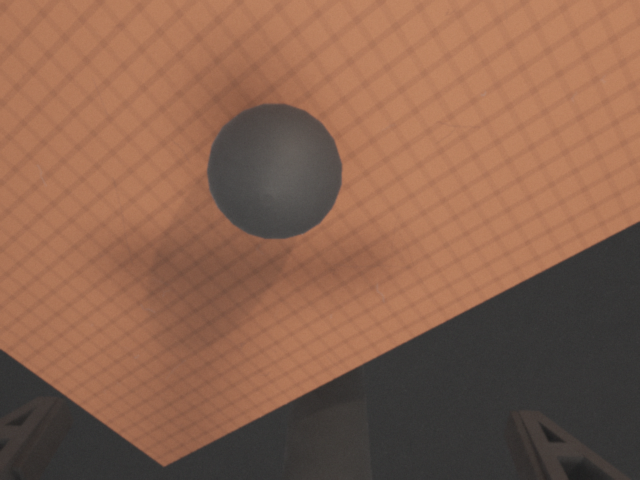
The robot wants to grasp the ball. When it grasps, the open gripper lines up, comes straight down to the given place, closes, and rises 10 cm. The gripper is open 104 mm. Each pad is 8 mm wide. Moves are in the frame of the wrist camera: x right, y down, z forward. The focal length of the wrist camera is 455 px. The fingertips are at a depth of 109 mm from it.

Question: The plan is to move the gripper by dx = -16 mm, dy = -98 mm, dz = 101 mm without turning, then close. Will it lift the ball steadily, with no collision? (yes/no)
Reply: no

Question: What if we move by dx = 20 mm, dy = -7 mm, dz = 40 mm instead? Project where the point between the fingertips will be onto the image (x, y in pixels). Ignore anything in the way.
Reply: [354, 348]

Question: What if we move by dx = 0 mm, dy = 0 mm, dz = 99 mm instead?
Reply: [302, 332]

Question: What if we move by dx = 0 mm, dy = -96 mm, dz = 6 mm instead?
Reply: [287, 24]

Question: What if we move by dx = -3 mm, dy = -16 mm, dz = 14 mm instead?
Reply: [277, 335]

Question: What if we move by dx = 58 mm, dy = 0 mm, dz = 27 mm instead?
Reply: [488, 380]

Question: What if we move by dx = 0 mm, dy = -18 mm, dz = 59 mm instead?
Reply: [297, 304]
